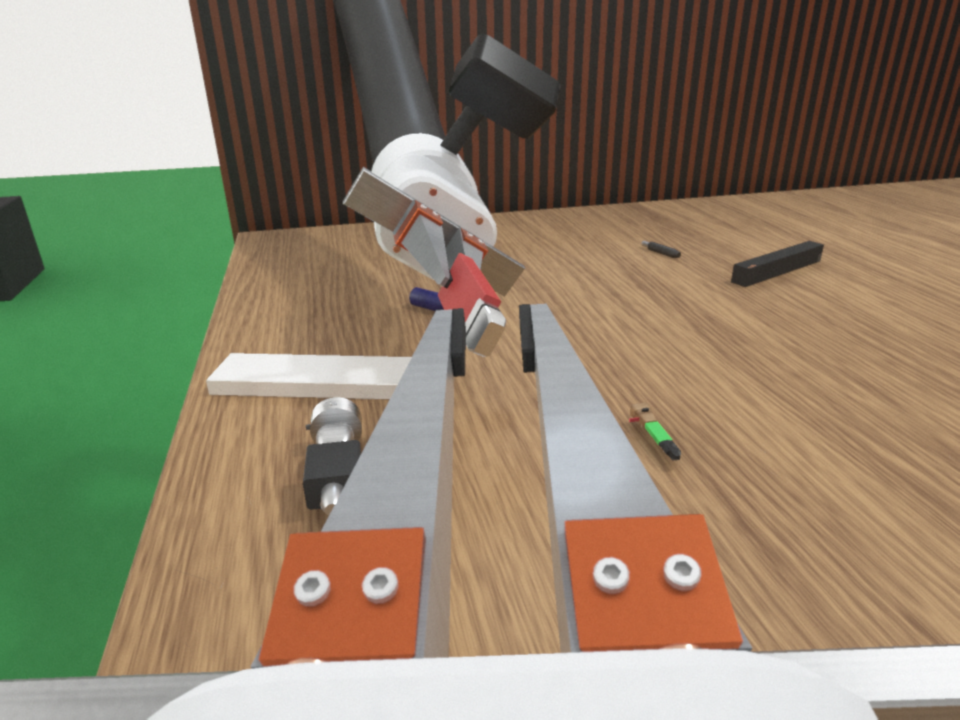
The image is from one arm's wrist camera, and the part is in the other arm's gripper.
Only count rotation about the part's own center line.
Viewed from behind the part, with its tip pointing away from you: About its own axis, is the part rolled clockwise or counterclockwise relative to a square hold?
clockwise
